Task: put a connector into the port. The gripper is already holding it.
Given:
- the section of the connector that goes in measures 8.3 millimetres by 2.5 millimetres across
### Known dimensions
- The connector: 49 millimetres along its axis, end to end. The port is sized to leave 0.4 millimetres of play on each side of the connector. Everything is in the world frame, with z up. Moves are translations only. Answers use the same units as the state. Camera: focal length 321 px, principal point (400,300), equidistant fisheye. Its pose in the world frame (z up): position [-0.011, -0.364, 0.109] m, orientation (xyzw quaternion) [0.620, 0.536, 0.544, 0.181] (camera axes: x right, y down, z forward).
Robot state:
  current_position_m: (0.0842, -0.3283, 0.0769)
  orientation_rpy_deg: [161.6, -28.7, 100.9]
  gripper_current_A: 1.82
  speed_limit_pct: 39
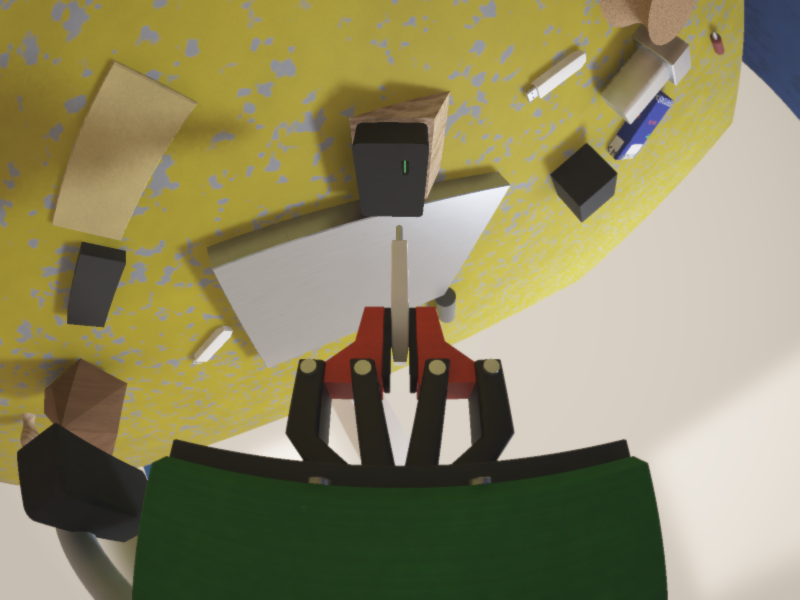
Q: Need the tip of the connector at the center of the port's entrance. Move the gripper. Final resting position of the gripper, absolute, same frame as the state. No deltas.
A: (0.0757, -0.3142, 0.0534)
